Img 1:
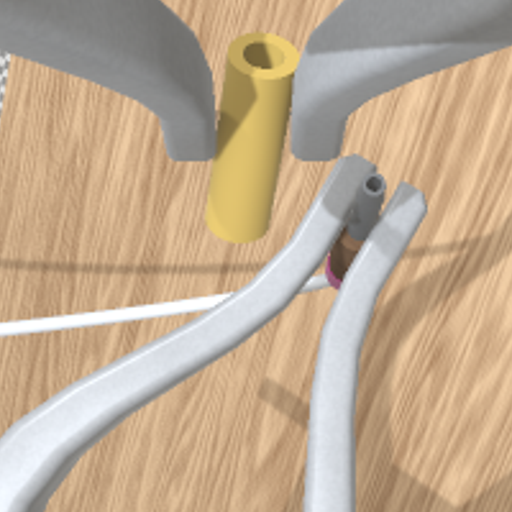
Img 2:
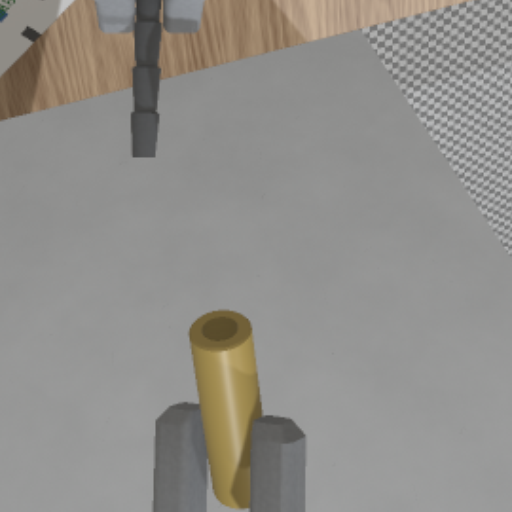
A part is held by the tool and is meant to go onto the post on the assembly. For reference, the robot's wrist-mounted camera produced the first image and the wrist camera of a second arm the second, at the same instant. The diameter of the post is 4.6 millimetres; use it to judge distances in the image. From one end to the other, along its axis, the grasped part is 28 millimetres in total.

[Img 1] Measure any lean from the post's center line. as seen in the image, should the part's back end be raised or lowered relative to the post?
it should be lowered.

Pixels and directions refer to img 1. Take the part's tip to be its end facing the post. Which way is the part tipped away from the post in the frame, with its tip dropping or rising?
dropping

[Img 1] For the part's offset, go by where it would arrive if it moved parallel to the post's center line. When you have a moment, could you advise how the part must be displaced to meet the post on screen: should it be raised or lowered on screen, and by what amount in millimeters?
Raised, 11 mm

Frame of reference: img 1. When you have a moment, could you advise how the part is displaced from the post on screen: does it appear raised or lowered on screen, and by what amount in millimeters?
Lowered, 11 mm

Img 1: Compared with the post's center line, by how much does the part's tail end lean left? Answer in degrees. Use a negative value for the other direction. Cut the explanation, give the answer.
-7

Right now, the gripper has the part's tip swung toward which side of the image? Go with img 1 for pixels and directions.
Left
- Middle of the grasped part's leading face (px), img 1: (237, 221)
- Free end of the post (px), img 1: (374, 184)
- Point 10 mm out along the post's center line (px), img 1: (379, 166)
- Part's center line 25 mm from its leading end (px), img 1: (260, 76)
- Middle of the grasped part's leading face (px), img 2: (220, 328)
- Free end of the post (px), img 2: (143, 157)
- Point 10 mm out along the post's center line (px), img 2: (141, 222)
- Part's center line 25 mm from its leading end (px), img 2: (239, 468)
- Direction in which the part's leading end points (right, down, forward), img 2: [-0.13, -0.91, -0.38]
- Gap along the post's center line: 23 mm
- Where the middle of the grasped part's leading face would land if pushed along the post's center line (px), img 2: (223, 157)
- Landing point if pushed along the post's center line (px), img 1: (239, 257)
